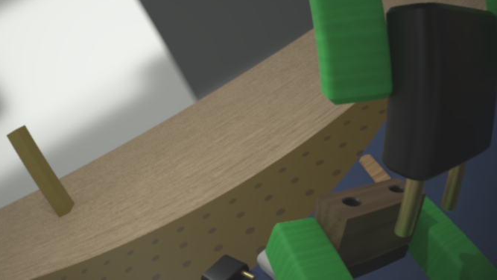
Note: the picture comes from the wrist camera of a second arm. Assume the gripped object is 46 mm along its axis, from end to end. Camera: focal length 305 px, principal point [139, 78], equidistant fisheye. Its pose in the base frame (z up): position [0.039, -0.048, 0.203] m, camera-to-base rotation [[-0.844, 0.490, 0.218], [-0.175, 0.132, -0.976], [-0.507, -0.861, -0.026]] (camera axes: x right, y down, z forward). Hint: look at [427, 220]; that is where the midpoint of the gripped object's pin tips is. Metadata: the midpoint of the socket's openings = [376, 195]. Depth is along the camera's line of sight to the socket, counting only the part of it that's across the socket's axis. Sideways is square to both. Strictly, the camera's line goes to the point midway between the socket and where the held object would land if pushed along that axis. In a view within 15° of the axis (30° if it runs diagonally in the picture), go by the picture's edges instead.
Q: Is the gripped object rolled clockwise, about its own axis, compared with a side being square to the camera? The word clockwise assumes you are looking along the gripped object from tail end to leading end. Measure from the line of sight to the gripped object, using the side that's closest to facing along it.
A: yes
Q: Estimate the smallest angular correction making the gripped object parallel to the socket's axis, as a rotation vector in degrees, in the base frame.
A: [1, -4, 0]
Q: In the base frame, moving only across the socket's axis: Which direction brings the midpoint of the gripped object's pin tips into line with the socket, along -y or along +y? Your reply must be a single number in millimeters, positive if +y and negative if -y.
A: -19
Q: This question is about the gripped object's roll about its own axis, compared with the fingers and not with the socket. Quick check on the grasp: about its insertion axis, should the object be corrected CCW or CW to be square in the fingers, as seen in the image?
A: CW
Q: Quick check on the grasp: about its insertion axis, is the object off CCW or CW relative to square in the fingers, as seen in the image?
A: CCW
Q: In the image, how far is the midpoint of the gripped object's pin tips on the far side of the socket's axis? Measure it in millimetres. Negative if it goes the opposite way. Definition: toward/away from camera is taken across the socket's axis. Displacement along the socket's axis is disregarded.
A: -11
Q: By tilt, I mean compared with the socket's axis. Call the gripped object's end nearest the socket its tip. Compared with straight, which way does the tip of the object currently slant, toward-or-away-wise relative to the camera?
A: Away from the camera
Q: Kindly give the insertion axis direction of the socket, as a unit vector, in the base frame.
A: [0.50, 0.05, -0.86]
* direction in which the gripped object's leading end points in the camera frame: [0.07, 0.99, 0.08]
